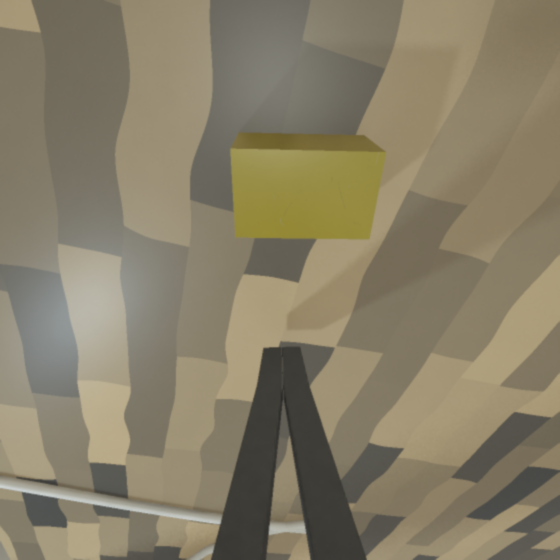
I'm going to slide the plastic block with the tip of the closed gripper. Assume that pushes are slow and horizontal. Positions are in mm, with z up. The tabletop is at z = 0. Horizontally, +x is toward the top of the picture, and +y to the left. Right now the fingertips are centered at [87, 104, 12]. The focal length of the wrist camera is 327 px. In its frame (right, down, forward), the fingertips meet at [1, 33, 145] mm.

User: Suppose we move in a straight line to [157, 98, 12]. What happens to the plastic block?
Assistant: It slides along with almost no turn.

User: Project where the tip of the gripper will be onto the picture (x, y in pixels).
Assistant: [301, 201]

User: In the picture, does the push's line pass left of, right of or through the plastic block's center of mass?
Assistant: Through it

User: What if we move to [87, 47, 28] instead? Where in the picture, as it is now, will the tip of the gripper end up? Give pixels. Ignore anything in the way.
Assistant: [424, 382]

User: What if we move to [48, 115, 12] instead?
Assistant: [260, 409]

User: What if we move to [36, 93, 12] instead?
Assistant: [303, 423]

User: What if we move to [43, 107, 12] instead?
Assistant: [277, 415]

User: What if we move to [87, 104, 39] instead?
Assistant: [283, 408]
